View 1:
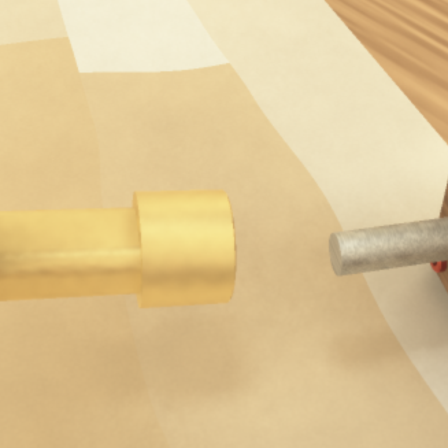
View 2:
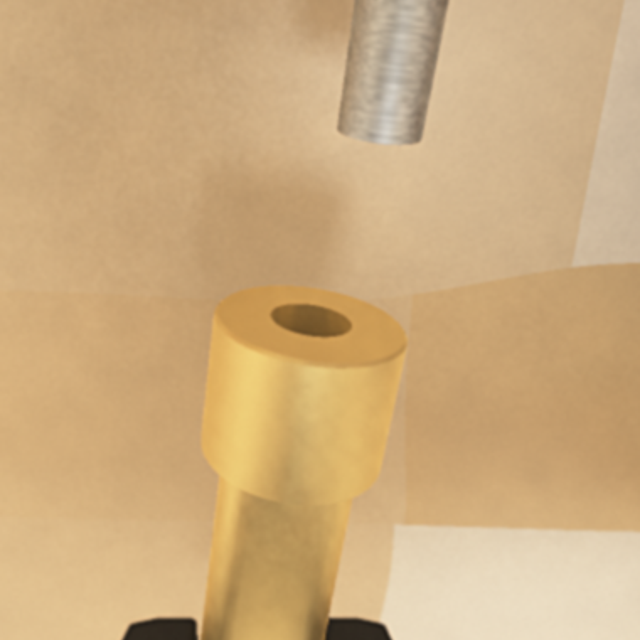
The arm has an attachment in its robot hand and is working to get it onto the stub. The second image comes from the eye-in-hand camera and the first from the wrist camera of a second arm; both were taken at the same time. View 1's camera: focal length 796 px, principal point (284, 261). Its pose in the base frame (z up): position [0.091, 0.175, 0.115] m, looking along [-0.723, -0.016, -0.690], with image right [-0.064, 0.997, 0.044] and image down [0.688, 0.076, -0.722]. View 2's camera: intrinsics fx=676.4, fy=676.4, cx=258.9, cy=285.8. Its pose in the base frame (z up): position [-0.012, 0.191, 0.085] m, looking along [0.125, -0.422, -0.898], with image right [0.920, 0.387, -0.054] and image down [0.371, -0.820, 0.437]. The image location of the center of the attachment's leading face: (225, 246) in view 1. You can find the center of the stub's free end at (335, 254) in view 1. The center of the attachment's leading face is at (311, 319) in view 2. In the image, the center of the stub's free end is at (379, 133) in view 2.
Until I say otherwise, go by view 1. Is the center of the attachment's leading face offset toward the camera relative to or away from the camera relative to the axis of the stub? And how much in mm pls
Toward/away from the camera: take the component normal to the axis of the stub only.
away, 1.4 mm
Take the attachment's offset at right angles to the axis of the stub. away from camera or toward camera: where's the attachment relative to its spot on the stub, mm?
away from camera, 1.4 mm
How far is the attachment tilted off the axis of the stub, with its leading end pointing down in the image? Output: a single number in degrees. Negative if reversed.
5
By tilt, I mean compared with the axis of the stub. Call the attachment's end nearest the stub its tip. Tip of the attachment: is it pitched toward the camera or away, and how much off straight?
Away, 3°
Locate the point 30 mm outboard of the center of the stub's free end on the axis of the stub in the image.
(143, 281)
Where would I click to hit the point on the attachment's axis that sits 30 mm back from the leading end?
(21, 254)
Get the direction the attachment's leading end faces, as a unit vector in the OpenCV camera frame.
[0.97, -0.05, 0.26]
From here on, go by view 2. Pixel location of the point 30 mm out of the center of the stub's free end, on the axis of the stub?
(329, 428)
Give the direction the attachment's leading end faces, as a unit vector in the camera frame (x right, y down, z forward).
[0.12, -0.93, -0.35]
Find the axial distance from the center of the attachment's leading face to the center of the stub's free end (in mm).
16.9 mm
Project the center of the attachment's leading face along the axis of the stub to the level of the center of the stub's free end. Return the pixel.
(336, 134)
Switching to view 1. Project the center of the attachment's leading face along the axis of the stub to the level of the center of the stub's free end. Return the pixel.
(329, 232)
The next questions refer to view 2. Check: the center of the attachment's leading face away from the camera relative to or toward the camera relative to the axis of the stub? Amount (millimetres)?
toward, 2.0 mm
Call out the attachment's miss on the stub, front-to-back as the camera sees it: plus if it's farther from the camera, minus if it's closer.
-2.0 mm
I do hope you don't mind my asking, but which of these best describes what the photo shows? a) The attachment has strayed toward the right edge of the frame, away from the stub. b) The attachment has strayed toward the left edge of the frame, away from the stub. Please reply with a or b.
b
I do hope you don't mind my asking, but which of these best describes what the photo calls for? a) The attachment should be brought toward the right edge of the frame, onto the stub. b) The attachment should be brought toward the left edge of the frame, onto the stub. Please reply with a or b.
a
